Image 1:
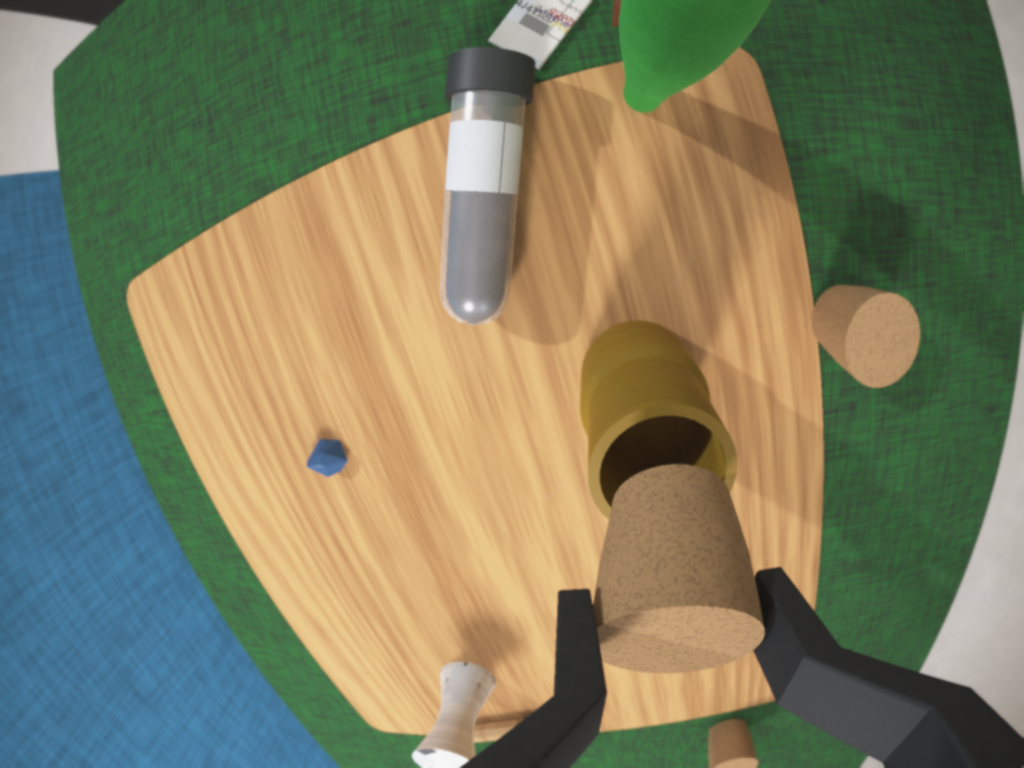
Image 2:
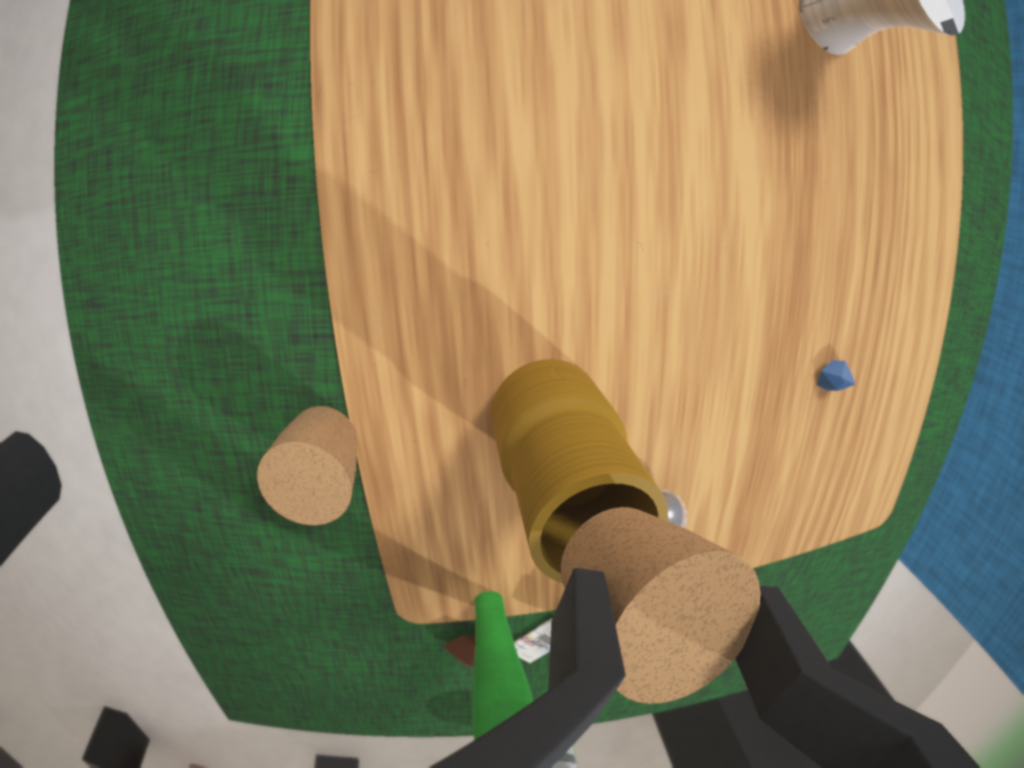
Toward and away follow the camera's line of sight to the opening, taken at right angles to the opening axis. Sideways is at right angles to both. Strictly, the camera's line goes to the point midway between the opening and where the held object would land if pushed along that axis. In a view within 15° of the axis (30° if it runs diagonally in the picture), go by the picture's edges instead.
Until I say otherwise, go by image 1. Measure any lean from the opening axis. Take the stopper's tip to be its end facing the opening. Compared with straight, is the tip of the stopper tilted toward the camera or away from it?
The tip is tilted 16° toward the camera.
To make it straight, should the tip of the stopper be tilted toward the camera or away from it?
The tip should be tilted 16° away from the camera.
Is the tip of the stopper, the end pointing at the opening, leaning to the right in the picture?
Yes
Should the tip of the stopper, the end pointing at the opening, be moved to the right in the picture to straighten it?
No
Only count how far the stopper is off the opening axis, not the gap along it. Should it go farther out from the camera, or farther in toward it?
Farther in toward the camera, 1.2 mm.
